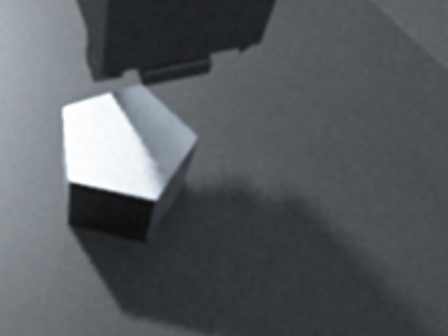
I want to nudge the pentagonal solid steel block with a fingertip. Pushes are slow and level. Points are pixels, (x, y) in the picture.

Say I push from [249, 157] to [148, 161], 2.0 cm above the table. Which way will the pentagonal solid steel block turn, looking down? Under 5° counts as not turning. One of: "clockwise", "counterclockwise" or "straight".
straight
